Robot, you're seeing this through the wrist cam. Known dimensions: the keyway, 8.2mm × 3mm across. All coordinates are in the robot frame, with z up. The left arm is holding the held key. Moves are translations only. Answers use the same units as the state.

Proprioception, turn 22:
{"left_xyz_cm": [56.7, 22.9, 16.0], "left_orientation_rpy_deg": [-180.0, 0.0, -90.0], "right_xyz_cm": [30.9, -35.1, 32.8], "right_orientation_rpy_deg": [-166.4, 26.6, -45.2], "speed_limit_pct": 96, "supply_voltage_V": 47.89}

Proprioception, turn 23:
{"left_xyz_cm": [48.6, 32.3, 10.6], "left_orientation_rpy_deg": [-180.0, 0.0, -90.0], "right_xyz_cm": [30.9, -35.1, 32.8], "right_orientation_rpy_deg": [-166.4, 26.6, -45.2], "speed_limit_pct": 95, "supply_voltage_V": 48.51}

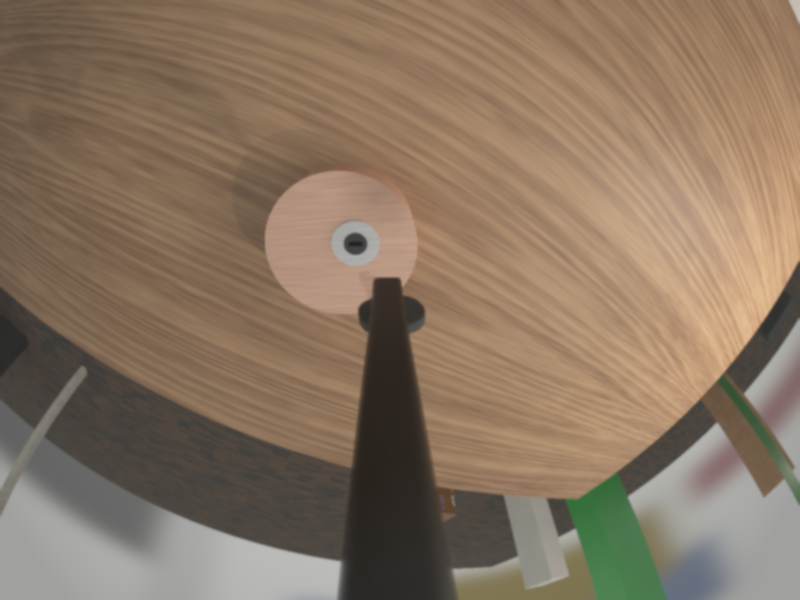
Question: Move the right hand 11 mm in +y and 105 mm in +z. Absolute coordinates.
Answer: [30.9, -34.0, 43.3]
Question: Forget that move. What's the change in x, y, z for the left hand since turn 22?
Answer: [-8.1, 9.4, -5.4]
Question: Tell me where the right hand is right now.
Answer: [30.9, -35.1, 32.8]
